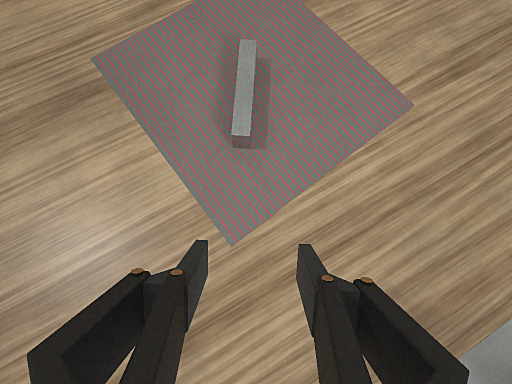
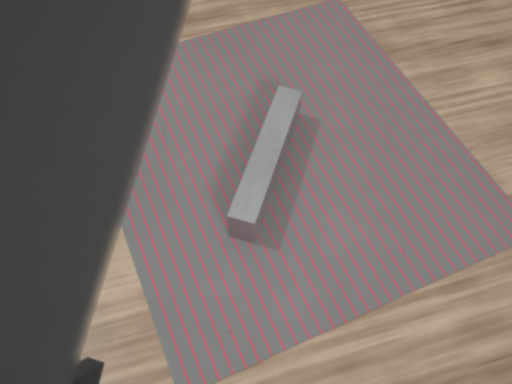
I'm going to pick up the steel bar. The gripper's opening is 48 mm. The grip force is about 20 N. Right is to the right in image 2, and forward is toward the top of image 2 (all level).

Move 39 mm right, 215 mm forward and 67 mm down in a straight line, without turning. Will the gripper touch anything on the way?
No
